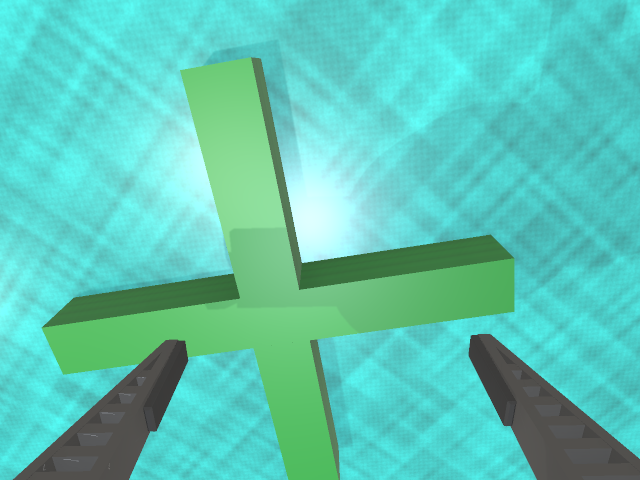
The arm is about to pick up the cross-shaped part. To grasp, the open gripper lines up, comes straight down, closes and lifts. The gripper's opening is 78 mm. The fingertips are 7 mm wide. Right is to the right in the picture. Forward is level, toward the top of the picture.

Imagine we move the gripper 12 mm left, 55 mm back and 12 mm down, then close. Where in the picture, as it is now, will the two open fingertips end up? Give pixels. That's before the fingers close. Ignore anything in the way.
[179, 461] and [402, 457]

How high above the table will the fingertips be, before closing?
31 mm

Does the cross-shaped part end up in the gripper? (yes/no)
no

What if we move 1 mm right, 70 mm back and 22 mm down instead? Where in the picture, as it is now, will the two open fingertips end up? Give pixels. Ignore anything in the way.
[225, 469] and [429, 466]

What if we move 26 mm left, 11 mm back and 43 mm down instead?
[154, 306] and [361, 302]
